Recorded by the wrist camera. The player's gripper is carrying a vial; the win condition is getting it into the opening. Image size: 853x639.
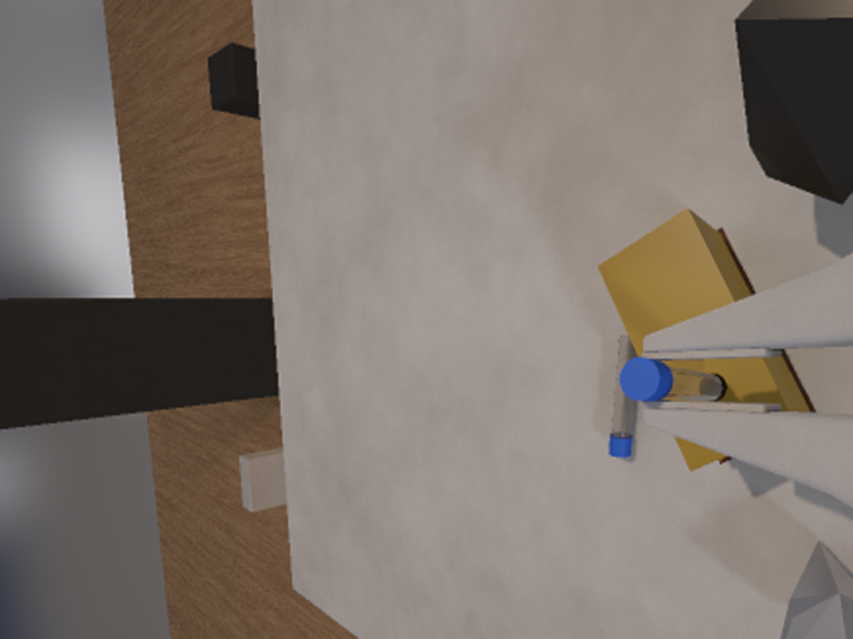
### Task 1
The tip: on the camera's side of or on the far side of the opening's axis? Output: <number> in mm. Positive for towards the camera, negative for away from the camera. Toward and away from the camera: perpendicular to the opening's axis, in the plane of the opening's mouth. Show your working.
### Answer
Tip at (709, 387), opening at (712, 387)
Gap along the axis ≈ 6.0 mm
Pushed straight in, it lands at (715, 387)
Its miss has a component of 2.6 px towards the camera
Scale that way ≈ 3.13 px/mm
Offset = 2.6 / 3.13 = 0.8 mm
Final answer: 0.8
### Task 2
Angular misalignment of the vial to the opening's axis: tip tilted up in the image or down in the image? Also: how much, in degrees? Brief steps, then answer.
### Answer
Tip at (709, 387)
50 mm back along its center line: (642, 379)
If it were straight, that would be at (644, 390)
The difference has a component of 11.1 px up in the image
At about 4.41 px/mm, that's 11.1 / 4.41 = 2.5 mm
Its back end leans asin(2.5 / 50) = 3° that way, so its tip points down in the image
Final answer: Down, 3°
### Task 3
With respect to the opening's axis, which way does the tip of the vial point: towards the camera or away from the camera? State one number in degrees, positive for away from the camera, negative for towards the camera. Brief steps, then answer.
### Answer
If it were straight, the vial would be seen about 17° from end-on
It's seen about 18° from end-on
Its back end leans 18 - 17 = 1° away from the camera, so its tip points towards the camera
Final answer: -1
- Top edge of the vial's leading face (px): (709, 375)
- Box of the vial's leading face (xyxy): [698, 375, 721, 399]
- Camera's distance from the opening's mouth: 18.8 cm
